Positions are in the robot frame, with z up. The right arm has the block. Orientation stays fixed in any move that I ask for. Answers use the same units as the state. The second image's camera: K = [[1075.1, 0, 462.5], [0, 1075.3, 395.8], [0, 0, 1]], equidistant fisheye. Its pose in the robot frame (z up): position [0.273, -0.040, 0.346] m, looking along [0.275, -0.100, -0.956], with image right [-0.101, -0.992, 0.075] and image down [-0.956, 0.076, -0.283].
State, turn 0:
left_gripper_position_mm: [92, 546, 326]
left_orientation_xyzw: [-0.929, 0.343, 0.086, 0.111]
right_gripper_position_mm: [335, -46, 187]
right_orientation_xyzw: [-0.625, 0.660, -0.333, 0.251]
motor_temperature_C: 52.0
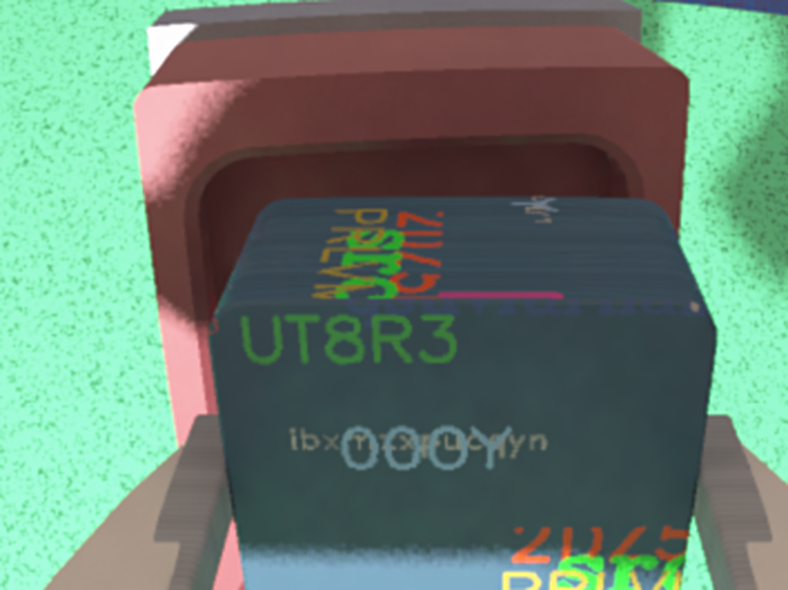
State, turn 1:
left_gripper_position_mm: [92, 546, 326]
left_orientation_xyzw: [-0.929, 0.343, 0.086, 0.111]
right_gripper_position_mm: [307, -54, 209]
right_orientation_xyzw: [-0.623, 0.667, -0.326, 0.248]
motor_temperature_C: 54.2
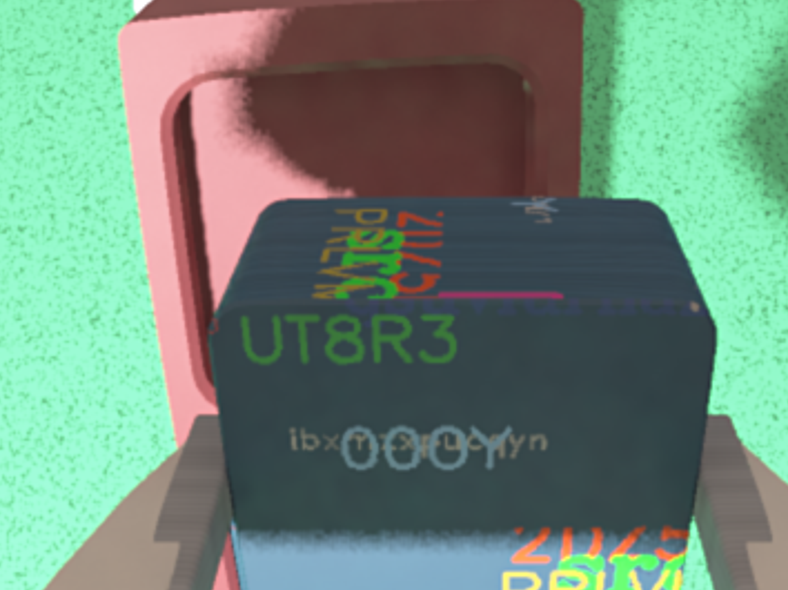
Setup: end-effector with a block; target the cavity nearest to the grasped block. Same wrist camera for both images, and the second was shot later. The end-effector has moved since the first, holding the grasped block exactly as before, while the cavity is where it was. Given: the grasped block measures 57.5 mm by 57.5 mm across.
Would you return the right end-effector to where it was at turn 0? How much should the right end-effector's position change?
[28, 8, -22]
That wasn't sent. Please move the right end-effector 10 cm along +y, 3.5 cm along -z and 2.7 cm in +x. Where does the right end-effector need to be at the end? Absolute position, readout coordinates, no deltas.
[334, 46, 174]
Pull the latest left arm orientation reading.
[-0.929, 0.343, 0.086, 0.111]
